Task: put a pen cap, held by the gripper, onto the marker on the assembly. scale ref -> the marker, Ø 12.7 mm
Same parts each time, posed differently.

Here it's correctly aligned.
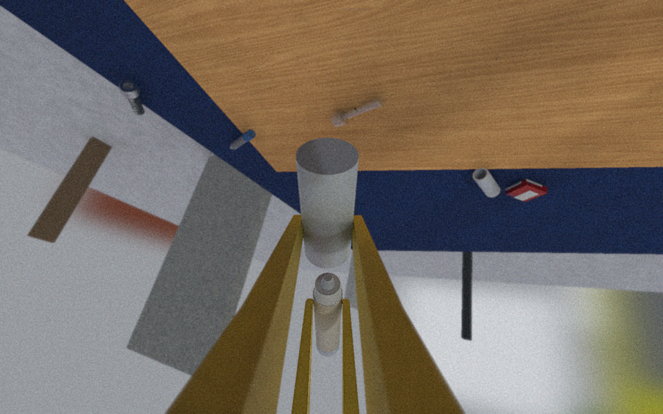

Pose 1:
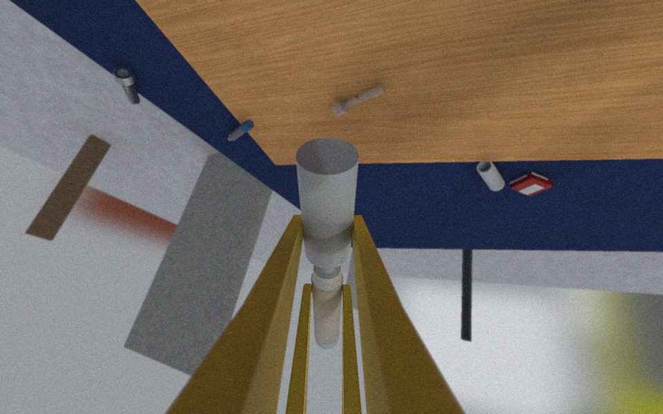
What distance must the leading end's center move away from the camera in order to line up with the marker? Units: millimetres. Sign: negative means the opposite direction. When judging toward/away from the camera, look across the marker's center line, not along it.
-0.2
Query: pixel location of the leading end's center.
(327, 249)
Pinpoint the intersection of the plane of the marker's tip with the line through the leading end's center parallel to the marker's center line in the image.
(327, 259)

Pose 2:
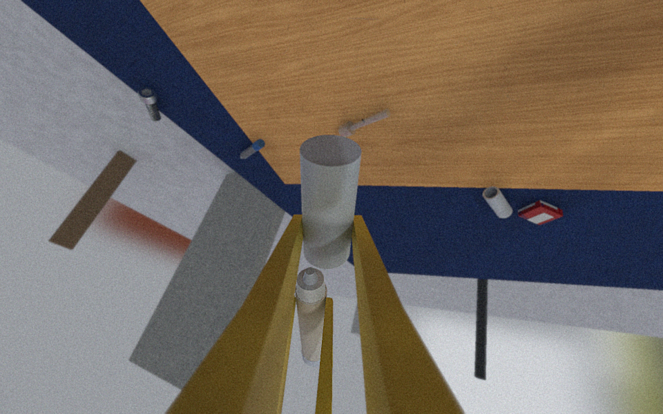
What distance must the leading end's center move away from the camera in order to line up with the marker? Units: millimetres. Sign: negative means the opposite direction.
-0.1
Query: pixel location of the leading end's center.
(326, 250)
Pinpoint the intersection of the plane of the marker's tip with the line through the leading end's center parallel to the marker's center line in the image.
(326, 269)
